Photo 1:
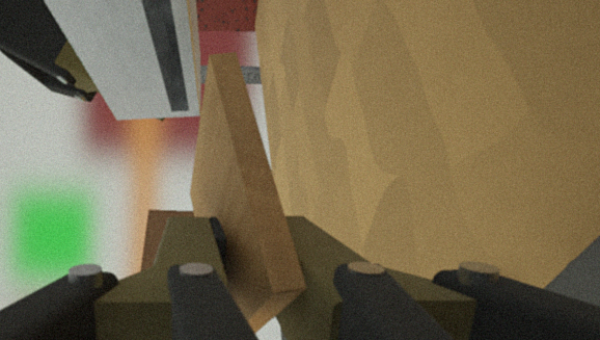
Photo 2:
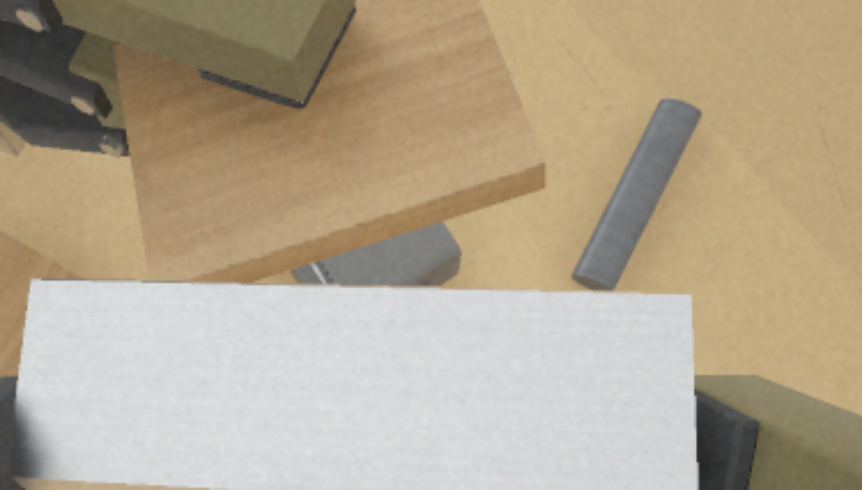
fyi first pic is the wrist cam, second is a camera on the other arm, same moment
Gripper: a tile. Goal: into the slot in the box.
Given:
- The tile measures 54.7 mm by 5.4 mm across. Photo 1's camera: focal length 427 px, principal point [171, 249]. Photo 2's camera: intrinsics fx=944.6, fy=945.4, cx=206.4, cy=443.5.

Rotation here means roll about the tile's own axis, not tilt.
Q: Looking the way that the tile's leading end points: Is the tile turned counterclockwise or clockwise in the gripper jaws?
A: clockwise
